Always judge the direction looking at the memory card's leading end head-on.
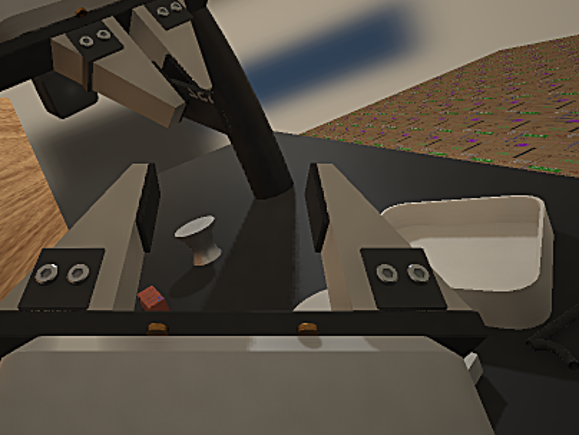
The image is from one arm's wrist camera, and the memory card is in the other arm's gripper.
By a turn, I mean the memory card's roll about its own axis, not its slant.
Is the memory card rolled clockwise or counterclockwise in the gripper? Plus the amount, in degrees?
Counterclockwise, 16°
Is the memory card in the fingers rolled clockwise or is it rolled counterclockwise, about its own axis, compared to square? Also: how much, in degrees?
Counterclockwise, 16°
